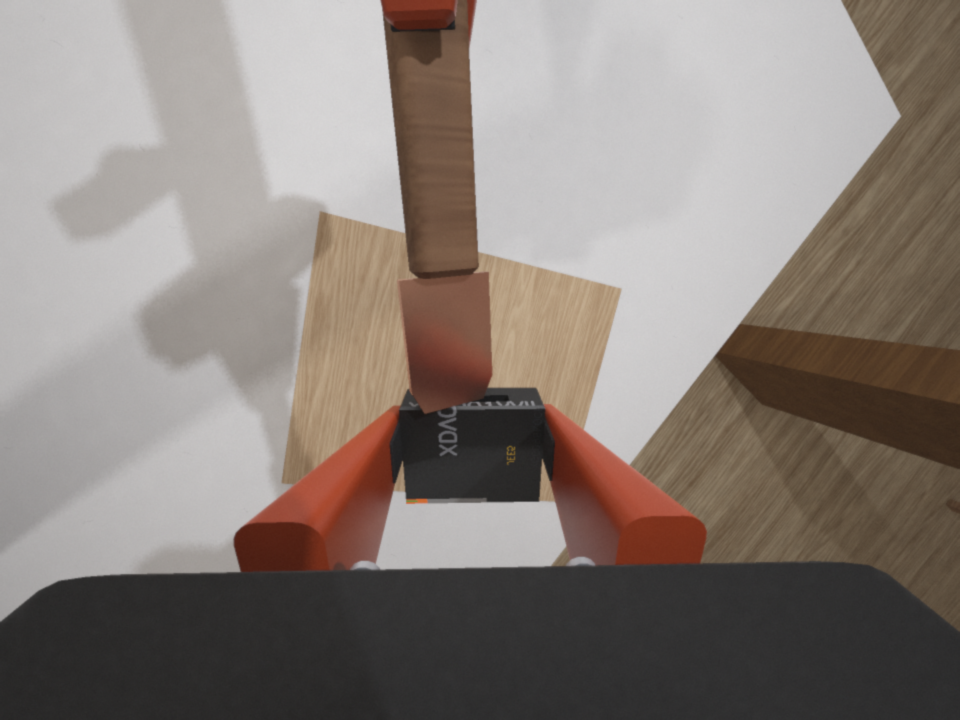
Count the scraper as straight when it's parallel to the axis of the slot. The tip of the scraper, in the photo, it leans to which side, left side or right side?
right
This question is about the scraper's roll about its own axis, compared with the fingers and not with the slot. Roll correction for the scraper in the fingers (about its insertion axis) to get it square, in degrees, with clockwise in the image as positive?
31°
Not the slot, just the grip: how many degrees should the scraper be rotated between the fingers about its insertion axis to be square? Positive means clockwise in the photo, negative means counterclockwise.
31°
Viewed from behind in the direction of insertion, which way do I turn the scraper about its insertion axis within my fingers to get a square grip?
Clockwise
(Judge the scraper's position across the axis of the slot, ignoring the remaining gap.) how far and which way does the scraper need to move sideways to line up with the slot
3.2 mm right
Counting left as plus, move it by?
-3.2 mm
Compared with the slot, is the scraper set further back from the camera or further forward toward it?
Further forward
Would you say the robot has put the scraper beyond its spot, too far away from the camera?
No
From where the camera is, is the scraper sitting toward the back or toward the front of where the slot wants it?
front
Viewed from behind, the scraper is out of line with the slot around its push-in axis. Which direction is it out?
Counterclockwise
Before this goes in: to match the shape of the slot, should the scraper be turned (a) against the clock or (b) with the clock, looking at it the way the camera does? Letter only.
b
